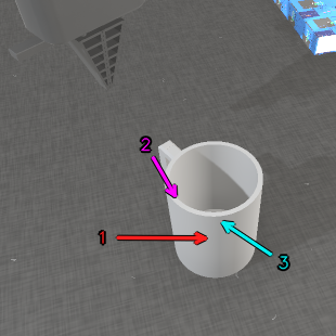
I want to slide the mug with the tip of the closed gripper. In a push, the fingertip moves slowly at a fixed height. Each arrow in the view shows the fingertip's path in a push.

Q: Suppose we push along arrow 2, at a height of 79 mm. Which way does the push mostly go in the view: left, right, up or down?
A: down

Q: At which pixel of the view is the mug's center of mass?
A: [209, 211]

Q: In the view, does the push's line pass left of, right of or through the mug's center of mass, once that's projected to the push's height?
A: Left of it

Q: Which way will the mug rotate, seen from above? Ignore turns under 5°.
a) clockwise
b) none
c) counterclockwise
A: c
